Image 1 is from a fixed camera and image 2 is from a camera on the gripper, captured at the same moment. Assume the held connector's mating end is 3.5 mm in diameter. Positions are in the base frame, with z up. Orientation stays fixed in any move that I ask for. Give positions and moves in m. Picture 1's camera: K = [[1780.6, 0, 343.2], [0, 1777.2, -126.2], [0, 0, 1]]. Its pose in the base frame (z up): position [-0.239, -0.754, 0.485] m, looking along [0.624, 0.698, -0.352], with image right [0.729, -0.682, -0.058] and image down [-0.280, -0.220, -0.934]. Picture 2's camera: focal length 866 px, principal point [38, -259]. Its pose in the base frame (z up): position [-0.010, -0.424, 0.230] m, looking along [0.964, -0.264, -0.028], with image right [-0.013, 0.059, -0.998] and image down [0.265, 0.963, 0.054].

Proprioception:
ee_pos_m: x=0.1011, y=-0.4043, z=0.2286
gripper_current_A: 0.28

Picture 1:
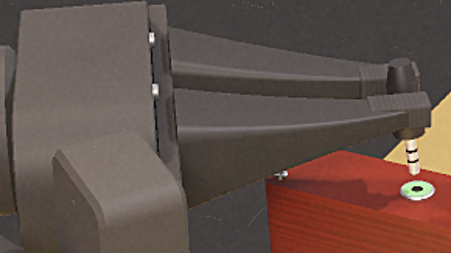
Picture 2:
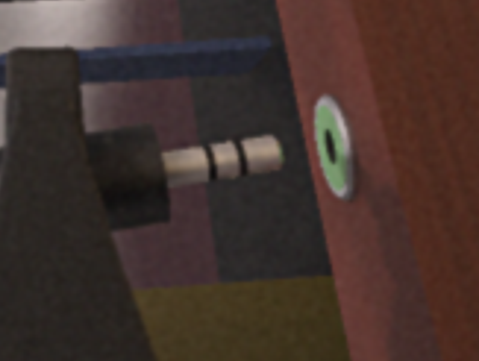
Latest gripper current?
0.28 A

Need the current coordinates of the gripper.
x=0.1011, y=-0.4043, z=0.2286

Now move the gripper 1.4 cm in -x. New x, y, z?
x=0.0871, y=-0.4043, z=0.2286

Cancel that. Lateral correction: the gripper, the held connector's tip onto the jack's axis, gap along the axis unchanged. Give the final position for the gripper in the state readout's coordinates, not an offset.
x=0.1016, y=-0.4044, z=0.2286
